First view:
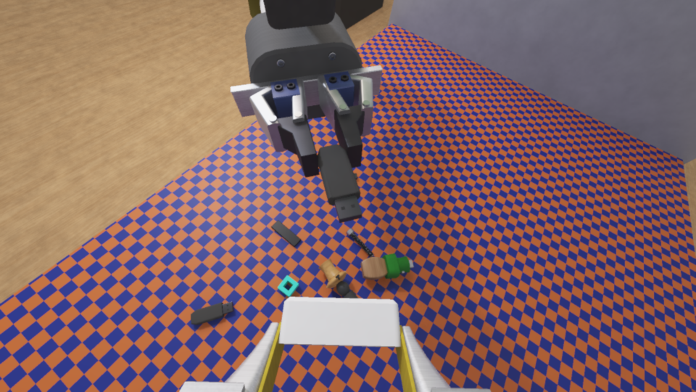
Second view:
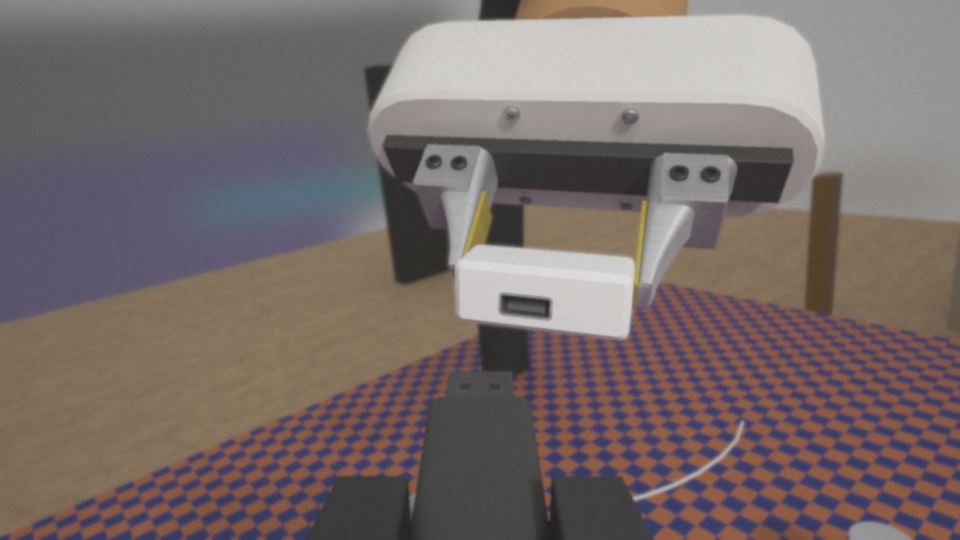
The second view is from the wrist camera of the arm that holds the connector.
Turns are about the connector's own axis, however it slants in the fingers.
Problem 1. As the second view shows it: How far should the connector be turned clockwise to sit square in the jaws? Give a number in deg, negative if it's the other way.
0.0

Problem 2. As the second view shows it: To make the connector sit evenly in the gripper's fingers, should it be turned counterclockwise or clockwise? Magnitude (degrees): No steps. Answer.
0.0 deg
